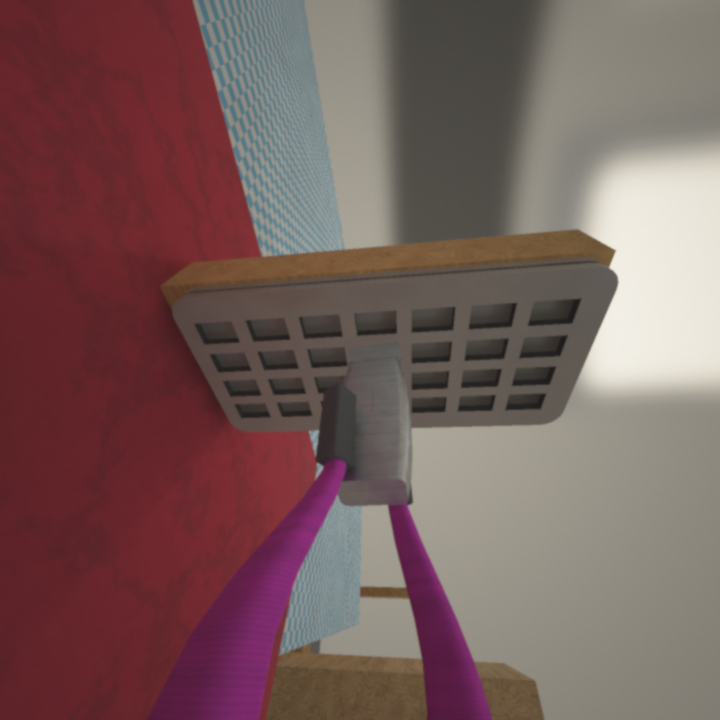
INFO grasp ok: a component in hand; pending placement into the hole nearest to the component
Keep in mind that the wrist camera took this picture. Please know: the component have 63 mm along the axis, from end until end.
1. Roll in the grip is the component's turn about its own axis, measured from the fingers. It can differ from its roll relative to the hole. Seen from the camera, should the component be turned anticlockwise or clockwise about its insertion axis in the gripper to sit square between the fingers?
Anticlockwise
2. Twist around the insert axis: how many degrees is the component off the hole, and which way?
5°, counterclockwise
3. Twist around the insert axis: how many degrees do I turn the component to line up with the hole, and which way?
5°, clockwise
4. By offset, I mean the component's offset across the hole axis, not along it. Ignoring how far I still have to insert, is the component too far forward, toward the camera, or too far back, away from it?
It's too far forward.
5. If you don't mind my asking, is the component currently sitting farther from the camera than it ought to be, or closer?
closer
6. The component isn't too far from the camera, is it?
No, it isn't.
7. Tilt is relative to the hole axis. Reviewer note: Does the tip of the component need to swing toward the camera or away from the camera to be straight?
The tip needs to swing 2° toward the camera.
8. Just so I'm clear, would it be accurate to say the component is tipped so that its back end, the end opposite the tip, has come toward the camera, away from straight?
Yes
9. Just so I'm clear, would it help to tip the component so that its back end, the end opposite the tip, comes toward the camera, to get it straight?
No
